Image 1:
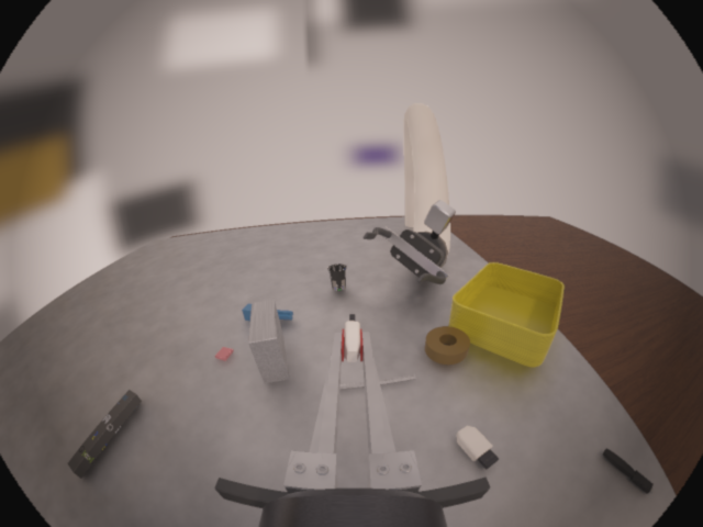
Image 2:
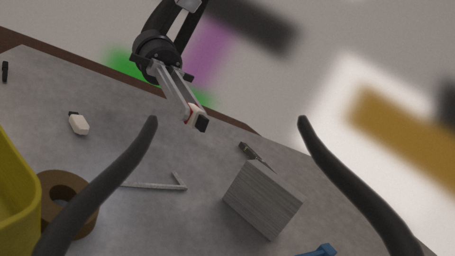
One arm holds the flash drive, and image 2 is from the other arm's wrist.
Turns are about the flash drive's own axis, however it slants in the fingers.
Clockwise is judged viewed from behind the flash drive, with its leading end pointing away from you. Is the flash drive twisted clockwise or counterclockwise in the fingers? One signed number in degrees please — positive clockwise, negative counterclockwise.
3

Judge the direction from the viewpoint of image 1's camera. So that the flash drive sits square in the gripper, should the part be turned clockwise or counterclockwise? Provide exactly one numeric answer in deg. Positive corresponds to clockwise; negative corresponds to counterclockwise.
-3
